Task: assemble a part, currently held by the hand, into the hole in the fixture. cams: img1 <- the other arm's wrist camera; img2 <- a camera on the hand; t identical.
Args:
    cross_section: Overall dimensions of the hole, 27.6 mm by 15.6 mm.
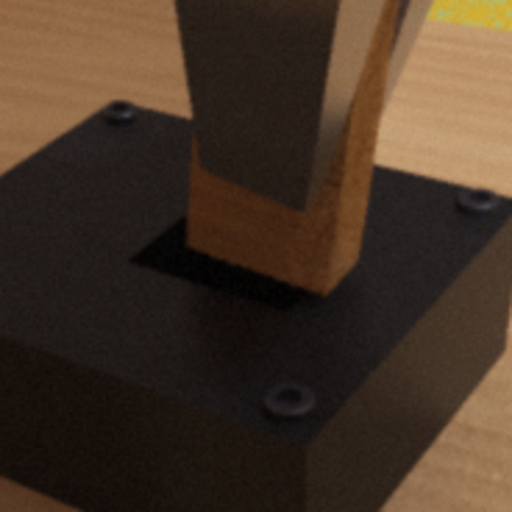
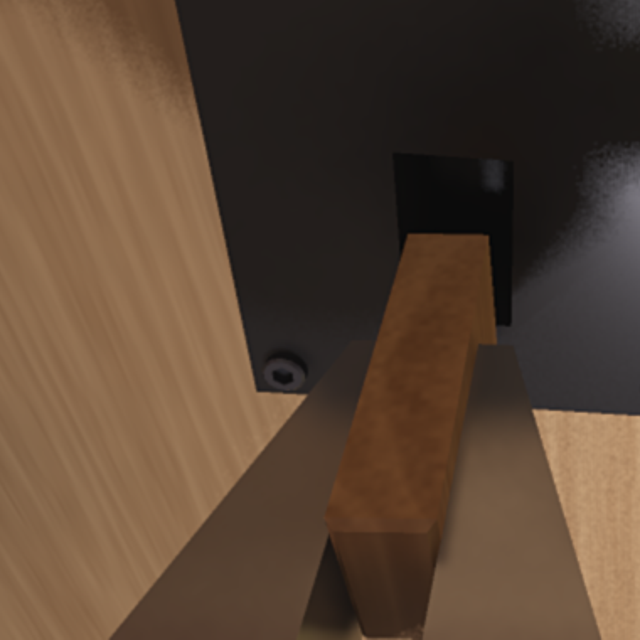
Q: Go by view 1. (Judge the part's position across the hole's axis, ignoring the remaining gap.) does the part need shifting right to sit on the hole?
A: no
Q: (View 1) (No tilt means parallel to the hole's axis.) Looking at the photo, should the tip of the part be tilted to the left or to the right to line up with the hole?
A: To the right.
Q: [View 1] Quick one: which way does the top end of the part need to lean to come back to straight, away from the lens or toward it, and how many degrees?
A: Away from the lens, 1.9°
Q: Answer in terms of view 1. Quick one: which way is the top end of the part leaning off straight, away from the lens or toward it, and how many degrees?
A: Toward the lens, 1.9°
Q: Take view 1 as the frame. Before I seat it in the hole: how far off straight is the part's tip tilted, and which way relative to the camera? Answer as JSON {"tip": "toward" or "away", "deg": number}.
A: {"tip": "away", "deg": 1.9}
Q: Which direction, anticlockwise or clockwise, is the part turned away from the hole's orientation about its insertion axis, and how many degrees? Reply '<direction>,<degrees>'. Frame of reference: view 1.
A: anticlockwise,2.8
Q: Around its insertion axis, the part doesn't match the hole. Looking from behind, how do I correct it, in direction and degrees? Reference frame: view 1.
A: Clockwise by 2.8°
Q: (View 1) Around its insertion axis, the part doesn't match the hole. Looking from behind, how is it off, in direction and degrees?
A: Counter-clockwise by 2.8°
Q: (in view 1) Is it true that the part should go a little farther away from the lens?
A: Yes
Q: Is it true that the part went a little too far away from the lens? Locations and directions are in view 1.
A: No
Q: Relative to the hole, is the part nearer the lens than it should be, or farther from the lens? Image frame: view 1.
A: Nearer
